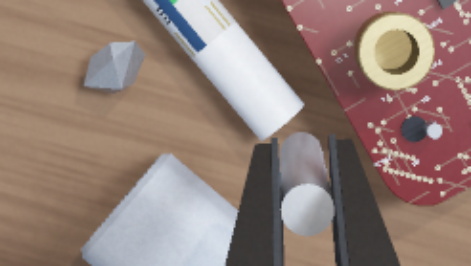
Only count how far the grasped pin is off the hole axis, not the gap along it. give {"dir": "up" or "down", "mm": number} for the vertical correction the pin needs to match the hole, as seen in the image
{"dir": "up", "mm": 18}

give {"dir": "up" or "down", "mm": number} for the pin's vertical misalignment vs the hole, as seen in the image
{"dir": "down", "mm": 18}

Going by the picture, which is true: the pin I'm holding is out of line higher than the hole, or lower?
lower

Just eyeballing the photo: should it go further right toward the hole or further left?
It should go further right.

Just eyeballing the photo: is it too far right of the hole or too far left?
It's too far left.

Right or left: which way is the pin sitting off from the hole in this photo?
left
